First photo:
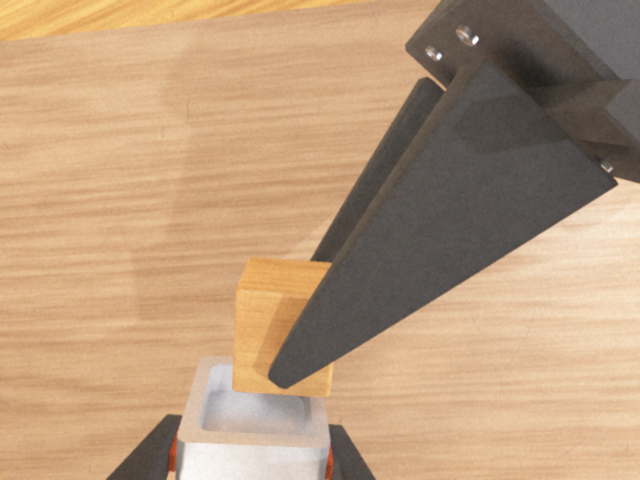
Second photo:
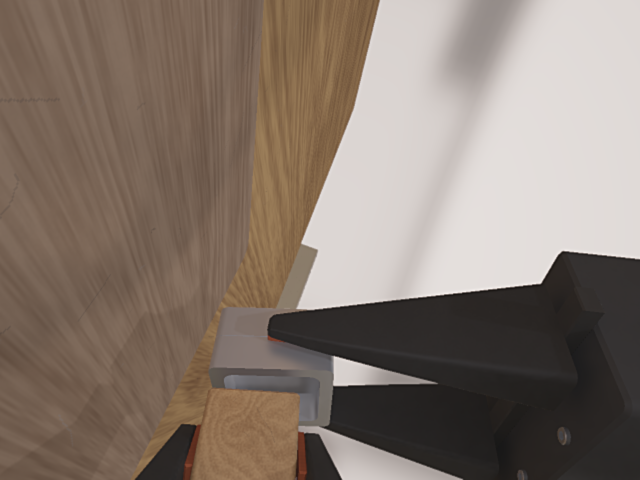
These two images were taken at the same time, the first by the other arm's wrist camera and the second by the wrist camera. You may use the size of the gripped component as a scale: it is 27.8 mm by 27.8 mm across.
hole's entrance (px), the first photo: (258, 395)
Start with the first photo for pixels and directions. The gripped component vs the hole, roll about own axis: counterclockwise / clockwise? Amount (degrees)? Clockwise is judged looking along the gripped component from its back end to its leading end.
clockwise, 4 deg
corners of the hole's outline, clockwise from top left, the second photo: (222, 374), (320, 377), (317, 421), (232, 419)
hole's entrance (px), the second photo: (273, 399)
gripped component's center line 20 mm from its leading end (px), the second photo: (246, 476)
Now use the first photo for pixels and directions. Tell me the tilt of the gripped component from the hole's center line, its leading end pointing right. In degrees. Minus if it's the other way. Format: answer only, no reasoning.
2
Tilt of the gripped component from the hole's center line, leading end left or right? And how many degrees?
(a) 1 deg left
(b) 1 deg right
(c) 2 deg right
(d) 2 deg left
c
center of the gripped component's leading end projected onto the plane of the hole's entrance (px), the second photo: (257, 389)
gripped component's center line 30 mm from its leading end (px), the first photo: (290, 278)
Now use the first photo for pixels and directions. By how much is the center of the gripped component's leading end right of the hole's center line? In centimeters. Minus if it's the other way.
0.66
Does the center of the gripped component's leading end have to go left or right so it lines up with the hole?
left
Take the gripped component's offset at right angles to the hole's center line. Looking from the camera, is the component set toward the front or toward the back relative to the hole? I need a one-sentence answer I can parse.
It is set toward the back.
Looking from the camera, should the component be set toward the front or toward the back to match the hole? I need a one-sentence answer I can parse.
It should be set toward the front.
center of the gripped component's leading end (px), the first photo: (283, 368)
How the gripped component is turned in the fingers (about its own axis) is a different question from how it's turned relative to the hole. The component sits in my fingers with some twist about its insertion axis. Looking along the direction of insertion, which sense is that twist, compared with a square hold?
Counterclockwise
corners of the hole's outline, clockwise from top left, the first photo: (212, 363), (306, 368), (313, 435), (195, 430)
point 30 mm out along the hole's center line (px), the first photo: (267, 305)
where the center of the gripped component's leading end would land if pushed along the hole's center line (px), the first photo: (281, 386)
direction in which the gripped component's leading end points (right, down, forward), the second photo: [0.02, -0.70, 0.71]
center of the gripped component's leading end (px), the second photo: (254, 408)
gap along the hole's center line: 0.67 cm
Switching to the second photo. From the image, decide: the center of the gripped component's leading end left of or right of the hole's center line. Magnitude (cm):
left, 0.58 cm
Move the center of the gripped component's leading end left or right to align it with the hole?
right
